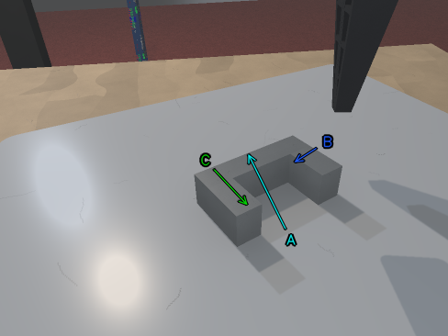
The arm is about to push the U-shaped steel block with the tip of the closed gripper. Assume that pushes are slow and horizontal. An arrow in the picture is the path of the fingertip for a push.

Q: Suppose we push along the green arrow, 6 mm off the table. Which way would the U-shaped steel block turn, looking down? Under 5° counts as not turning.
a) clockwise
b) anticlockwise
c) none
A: b
